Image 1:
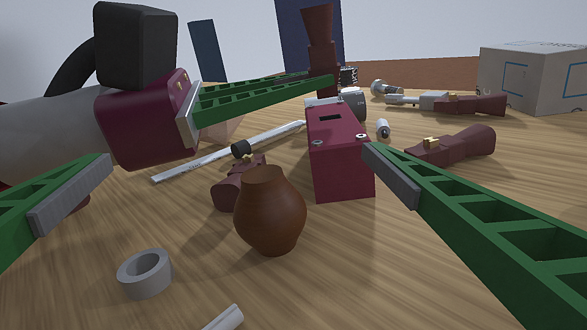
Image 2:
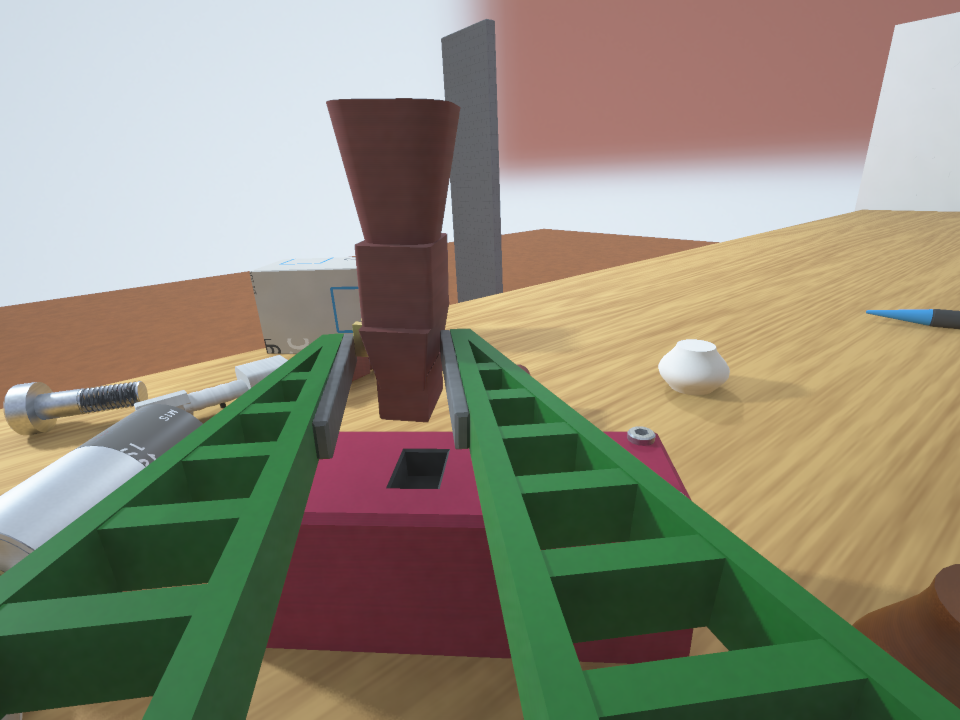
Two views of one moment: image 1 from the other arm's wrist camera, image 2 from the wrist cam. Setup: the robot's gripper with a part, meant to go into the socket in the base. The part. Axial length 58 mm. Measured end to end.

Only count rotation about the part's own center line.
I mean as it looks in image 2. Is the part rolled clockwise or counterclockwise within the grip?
clockwise

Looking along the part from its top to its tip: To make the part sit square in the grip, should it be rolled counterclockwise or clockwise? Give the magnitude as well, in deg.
15 deg counterclockwise

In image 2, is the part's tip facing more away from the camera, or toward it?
away
